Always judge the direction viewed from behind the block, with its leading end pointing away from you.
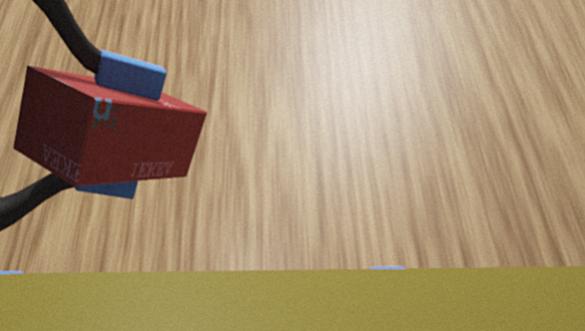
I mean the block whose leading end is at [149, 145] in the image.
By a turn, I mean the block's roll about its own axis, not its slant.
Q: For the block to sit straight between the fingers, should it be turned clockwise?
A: Yes
